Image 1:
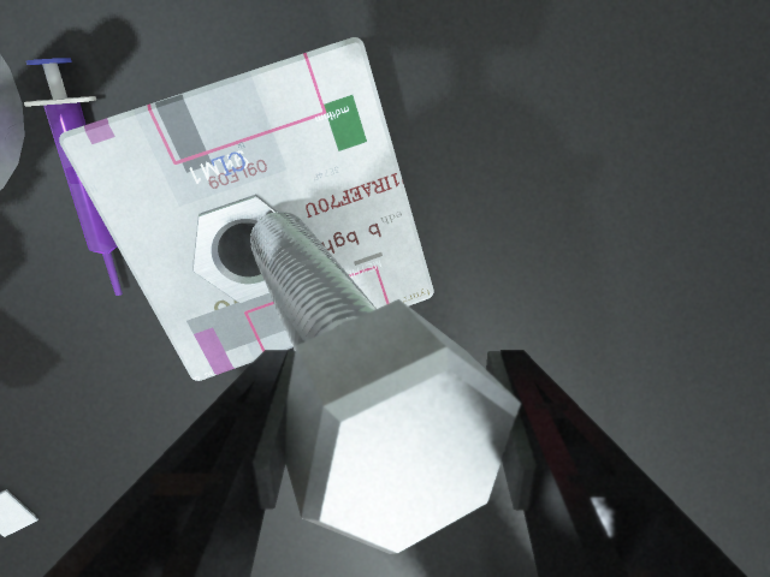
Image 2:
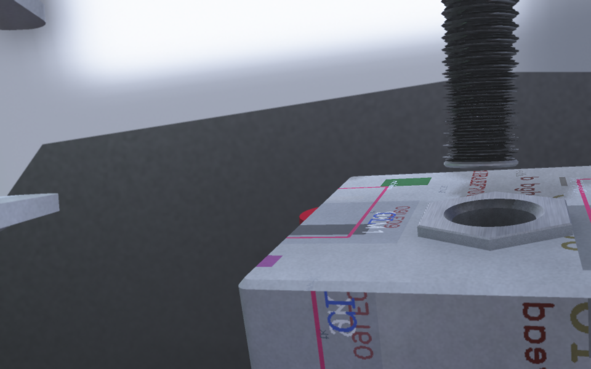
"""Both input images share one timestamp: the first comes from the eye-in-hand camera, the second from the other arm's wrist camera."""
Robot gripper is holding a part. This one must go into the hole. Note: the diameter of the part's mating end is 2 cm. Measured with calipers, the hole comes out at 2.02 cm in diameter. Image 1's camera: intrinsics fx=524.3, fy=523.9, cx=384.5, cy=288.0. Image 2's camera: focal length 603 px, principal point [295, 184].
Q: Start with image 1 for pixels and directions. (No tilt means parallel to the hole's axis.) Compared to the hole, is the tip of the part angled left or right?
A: Left.
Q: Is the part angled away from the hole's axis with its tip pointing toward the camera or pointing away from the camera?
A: away
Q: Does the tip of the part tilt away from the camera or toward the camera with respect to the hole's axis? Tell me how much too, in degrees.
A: away, 2.0 degrees
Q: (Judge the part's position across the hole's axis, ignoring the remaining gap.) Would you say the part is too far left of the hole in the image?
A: No
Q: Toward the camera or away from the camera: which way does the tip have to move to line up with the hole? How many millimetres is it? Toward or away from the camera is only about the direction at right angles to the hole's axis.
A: away, 8.5 mm
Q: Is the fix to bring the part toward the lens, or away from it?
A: Away from the lens, 8.5 mm.
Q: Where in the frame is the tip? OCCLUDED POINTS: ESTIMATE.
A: [279, 239]
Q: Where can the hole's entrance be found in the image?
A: [247, 252]
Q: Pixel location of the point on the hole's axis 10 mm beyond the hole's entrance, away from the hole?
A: [245, 262]
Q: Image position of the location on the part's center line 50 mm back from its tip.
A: [314, 295]
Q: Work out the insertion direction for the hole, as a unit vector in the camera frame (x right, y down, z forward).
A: [-0.19, -0.39, 0.90]
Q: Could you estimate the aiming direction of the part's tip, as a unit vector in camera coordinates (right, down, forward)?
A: [-0.35, -0.36, 0.87]
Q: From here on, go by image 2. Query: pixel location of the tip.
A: [480, 165]
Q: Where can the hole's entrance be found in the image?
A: [492, 211]
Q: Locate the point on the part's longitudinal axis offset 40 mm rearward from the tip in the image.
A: [479, 14]
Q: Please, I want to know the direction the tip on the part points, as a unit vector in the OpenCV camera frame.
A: [0.03, 1.00, 0.08]
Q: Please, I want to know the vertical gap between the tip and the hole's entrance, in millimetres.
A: 9.0 mm
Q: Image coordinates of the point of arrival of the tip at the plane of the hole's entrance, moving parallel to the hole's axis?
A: [482, 198]
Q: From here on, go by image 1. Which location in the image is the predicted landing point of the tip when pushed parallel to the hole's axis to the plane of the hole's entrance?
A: [279, 231]
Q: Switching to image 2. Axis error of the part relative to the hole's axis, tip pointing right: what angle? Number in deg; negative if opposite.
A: -2.8
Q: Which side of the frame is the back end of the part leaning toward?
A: Right
